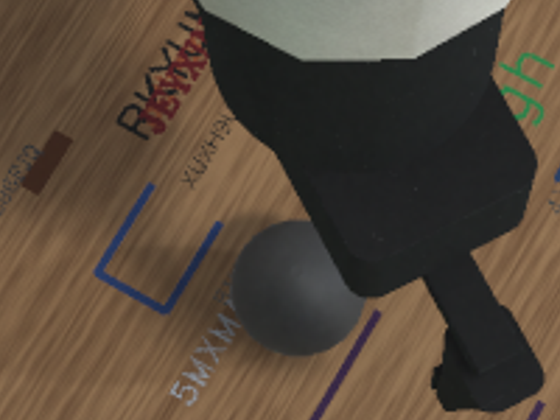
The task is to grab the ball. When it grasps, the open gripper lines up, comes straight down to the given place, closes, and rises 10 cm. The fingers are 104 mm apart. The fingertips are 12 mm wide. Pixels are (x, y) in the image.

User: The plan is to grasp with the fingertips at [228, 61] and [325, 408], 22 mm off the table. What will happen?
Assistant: It's held firmly, and lifts cleanly.
